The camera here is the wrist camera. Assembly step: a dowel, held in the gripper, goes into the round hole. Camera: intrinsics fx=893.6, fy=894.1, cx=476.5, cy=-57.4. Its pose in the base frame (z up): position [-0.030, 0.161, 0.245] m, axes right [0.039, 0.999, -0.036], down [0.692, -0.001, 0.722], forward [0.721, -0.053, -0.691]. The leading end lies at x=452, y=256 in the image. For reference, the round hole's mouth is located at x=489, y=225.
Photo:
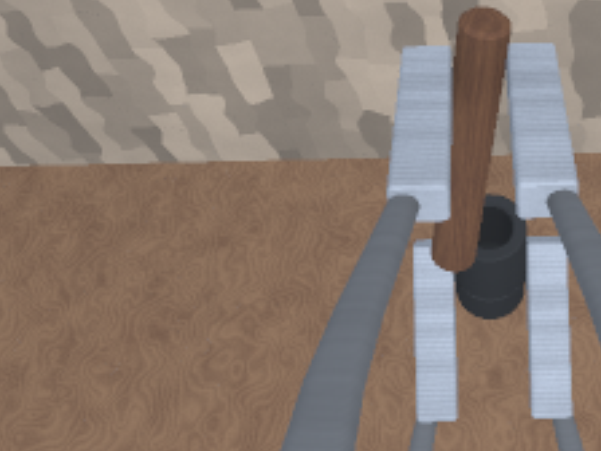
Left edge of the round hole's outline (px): x=465, y=227
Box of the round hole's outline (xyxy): [465, 205, 512, 247]
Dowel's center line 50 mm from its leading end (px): x=476, y=83
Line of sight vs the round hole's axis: 31.1°
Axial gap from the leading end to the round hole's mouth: 1.0 mm
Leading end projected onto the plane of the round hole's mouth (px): x=452, y=258

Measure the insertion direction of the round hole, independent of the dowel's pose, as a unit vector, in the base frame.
[1.00, -0.01, 0.09]

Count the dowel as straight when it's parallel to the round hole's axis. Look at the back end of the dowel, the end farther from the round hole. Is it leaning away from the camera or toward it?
Away

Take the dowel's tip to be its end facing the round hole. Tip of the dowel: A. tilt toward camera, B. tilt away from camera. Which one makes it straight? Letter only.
B

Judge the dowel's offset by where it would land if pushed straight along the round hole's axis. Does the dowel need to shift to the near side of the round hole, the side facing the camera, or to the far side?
far

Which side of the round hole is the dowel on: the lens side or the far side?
the lens side

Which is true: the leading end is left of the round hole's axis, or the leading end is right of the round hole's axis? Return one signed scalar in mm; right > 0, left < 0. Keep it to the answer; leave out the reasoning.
-8.6

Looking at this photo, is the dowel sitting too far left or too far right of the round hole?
It's sitting too far left.

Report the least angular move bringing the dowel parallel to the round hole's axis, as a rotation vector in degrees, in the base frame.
[0, 11, 7]

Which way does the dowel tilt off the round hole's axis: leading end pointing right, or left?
Left

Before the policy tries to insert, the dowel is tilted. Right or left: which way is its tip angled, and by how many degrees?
Left, 7.8 degrees

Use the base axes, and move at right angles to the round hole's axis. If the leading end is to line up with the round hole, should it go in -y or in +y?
+y
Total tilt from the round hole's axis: 12.7°
